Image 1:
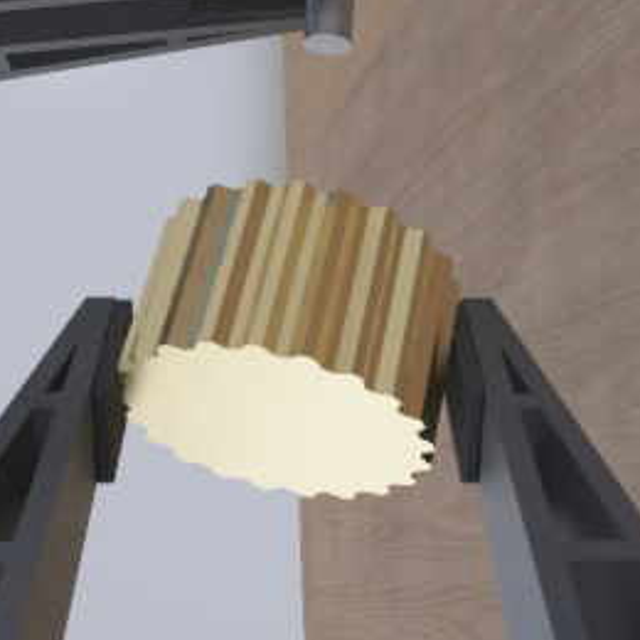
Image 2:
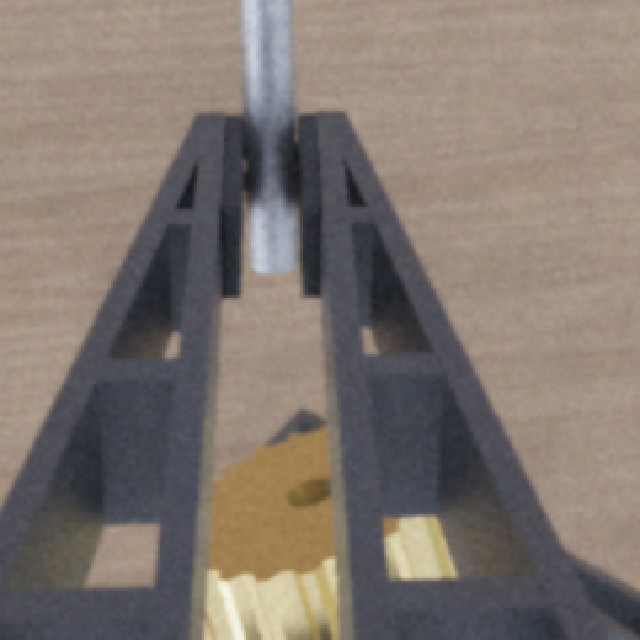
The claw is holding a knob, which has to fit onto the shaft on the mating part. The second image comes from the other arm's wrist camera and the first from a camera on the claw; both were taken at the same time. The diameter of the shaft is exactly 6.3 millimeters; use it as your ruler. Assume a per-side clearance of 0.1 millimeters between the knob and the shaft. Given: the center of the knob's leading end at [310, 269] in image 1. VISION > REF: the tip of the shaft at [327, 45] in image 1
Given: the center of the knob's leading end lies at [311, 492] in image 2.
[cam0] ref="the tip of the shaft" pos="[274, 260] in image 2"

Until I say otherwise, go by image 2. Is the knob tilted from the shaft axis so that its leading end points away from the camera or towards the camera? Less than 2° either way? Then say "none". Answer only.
Away
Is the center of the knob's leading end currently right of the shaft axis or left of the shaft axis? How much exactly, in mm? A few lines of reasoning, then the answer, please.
Leading end at [311, 492], shaft at [274, 260]
Gap along the axis ≈ 31.1 mm
Pushed straight on, it lands at [304, 259]
Its miss has a component of 30.2 px right
Scale that way ≈ 8.4 px/mm
Offset = 30.2 / 8.4 = 3.6 mm
Answer: Right, 3.6 mm
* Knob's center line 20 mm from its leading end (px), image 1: [271, 424]
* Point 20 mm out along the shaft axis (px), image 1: [316, 190]
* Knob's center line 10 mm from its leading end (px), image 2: [334, 566]
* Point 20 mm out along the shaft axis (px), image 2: [279, 412]
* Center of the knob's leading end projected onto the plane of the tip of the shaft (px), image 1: [328, 32]
